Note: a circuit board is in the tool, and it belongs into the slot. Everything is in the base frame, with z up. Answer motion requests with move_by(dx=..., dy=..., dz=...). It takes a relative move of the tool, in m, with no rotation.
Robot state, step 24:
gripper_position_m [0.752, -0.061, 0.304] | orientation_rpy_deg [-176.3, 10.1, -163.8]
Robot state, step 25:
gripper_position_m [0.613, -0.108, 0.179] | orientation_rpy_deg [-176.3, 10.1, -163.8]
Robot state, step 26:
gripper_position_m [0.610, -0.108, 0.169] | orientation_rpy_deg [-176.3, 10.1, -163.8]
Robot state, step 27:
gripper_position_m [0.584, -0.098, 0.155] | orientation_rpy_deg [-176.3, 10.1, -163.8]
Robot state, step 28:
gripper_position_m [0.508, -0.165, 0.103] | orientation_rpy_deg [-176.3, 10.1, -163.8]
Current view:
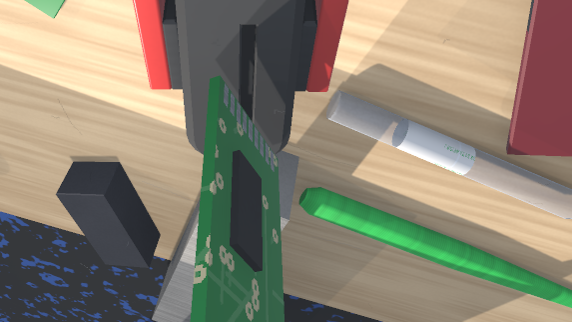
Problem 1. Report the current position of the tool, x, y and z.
[0.508, -0.165, 0.103]
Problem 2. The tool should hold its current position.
move_by(dx=0.000, dy=0.000, dz=0.000)
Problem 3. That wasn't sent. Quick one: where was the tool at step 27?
[0.584, -0.098, 0.155]
